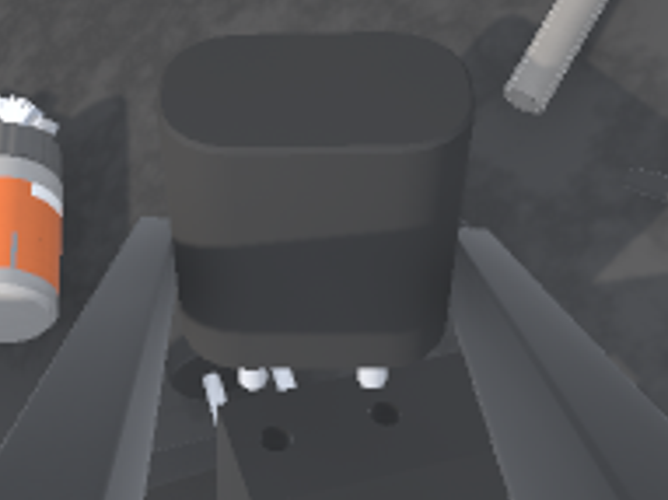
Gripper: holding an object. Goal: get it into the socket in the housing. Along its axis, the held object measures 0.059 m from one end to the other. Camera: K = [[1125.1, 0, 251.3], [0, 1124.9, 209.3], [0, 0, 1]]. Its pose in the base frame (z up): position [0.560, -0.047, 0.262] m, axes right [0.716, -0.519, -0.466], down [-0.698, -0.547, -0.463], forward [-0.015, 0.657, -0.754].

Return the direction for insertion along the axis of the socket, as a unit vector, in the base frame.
[-0.56, 0.00, -0.83]
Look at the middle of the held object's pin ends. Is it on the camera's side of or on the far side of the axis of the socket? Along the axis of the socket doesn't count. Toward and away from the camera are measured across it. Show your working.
Tip at (312, 379), socket at (331, 425)
Gap along the axis ≈ 7.3 mm
Pushed straight in, it lands at (310, 409)
Its miss has a component of 13.8 px away from the camera
Scale that way ≈ 4.73 px/mm
Offset = 13.8 / 4.73 = 2.9 mm
Final answer: far side
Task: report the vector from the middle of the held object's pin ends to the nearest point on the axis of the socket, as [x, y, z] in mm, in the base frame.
[0.9, -4.5, -0.6]
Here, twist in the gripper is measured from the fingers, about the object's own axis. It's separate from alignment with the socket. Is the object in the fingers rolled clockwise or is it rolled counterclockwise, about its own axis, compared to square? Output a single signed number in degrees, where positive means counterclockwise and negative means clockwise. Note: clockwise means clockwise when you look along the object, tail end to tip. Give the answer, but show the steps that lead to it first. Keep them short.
Across its tip, its midline runs from (240, 380) to (384, 379)
Square in the fingers, that would run from (240, 380) to (384, 379)
So it's rolled about 0°
Final answer: 0
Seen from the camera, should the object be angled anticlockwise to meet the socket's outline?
Yes
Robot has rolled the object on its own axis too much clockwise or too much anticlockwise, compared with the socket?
clockwise
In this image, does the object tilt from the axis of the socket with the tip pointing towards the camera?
no
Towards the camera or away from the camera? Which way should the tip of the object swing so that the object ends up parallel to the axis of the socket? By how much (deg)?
towards, 5°
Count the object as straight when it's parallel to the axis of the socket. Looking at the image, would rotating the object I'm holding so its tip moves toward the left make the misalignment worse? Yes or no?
No
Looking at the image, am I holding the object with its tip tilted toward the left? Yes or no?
No
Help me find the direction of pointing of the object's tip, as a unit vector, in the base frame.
[-0.49, 0.05, -0.87]
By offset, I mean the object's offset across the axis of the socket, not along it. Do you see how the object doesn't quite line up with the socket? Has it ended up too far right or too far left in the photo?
It's ended up too far left.
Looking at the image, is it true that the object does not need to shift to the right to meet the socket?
No
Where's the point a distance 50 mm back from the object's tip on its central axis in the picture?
(313, 144)
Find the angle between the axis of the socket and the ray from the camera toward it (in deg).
40°
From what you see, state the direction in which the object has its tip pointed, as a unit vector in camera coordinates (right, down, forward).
[0.03, 0.72, 0.70]
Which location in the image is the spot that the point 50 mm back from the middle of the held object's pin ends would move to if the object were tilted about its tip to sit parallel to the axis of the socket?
(330, 123)
